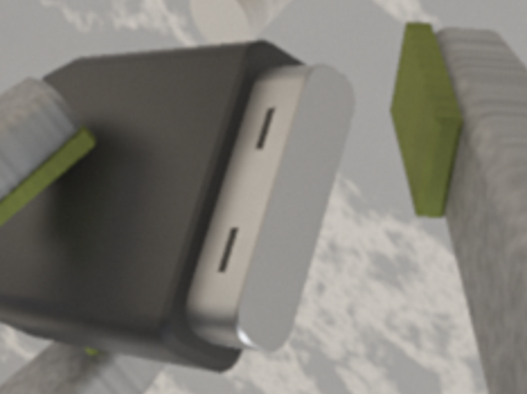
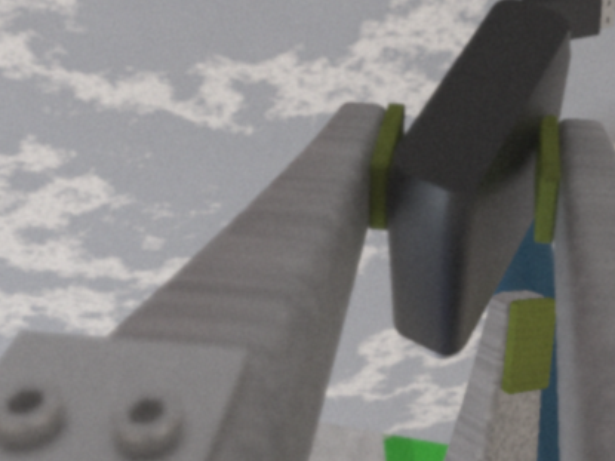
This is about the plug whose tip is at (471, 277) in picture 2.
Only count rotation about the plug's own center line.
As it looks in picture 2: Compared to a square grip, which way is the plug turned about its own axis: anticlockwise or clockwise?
clockwise
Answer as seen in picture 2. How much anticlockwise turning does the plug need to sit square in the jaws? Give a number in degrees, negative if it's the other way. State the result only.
22
